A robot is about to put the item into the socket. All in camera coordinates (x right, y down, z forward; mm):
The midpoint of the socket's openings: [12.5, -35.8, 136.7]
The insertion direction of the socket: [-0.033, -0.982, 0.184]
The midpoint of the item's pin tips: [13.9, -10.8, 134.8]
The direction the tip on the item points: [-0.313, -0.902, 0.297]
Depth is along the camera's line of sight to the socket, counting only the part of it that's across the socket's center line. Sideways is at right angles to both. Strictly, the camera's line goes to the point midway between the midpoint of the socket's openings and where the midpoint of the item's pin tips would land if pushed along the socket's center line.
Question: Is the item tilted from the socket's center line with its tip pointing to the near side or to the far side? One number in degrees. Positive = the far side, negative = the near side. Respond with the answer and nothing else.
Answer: 5.6
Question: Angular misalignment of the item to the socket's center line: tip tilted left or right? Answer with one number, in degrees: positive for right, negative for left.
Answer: -17.1
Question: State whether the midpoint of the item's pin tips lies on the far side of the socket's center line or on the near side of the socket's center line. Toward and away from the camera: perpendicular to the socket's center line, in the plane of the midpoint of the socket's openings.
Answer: far side
